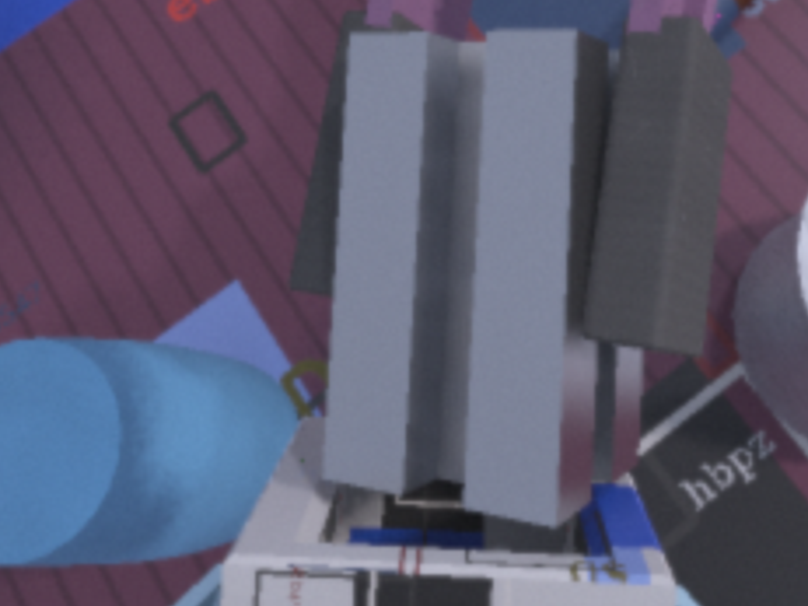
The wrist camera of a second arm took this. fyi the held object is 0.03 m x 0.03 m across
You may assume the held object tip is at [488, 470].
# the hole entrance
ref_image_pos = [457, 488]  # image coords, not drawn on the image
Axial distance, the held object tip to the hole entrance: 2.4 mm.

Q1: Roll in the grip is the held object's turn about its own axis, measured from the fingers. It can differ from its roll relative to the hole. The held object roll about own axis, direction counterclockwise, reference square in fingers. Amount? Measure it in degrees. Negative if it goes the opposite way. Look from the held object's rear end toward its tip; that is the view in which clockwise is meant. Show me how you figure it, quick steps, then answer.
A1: Across its tip, its midline runs from [386, 451] to [601, 492]
Square in the fingers, that would run from [386, 451] to [602, 491]
So it's rolled about 0°
Answer: 0

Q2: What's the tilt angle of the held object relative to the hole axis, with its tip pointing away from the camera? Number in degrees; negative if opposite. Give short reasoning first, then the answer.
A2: If it were straight, the held object would be seen about 70° from end-on
It's seen about 74° from end-on
Its rear end leans 74 - 70 = 4° away from the camera, so its tip points towards the camera
Answer: -4

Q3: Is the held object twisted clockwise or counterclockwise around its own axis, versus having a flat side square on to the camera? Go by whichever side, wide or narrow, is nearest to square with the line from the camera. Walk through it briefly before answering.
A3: Across its tip, its midline runs from [386, 451] to [601, 492]
Square to the camera, that would run from [370, 463] to [607, 477]
So it's rolled about 24° clockwise
Answer: clockwise

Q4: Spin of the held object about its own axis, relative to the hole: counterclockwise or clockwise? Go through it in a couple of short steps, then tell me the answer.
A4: Across its tip, its midline runs from [386, 451] to [601, 492]
Matched to the hole, that would run from [370, 464] to [607, 476]
So it's rolled about 26° clockwise
Answer: clockwise
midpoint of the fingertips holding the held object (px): [490, 323]
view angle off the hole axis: 69°
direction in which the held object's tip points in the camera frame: [-0.05, 0.99, -0.09]
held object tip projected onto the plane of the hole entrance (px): [488, 489]
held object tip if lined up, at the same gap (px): [457, 469]
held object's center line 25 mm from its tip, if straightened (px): [498, 272]
